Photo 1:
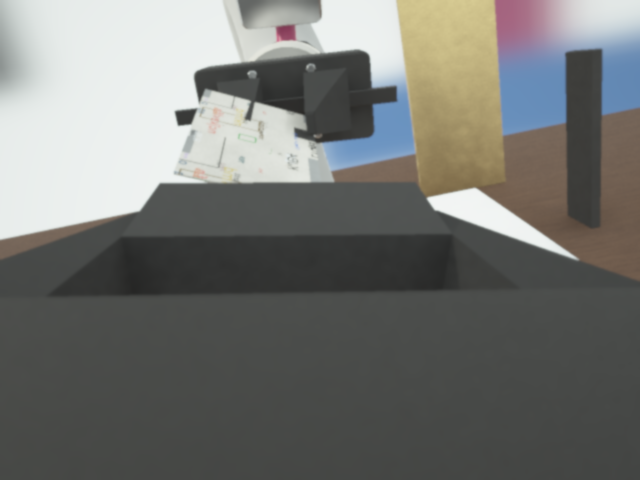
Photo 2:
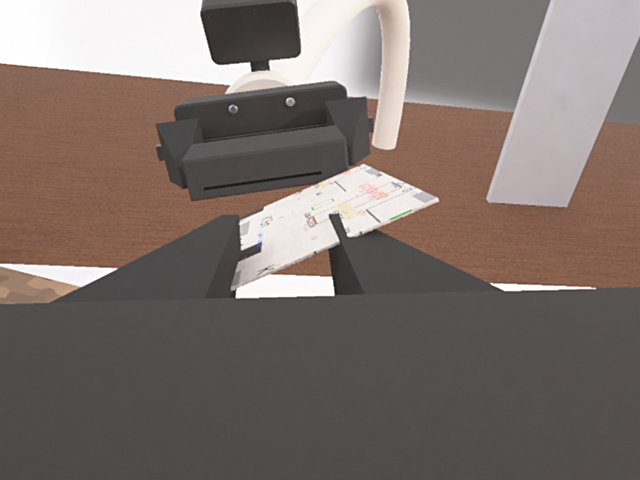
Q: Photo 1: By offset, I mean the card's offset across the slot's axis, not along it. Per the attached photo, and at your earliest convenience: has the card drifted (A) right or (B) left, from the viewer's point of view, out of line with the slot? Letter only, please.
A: B

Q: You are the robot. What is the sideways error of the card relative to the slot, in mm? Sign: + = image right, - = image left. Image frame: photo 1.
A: -16 mm

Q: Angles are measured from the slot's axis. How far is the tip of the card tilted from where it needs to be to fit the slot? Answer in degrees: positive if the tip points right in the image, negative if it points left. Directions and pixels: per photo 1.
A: +1.6°

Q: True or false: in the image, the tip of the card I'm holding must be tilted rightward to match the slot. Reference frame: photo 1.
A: False

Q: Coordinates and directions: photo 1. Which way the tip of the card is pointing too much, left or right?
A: It points too much to the right.

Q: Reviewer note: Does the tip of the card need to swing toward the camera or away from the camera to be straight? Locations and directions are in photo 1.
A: The tip needs to swing 9.1° toward the camera.
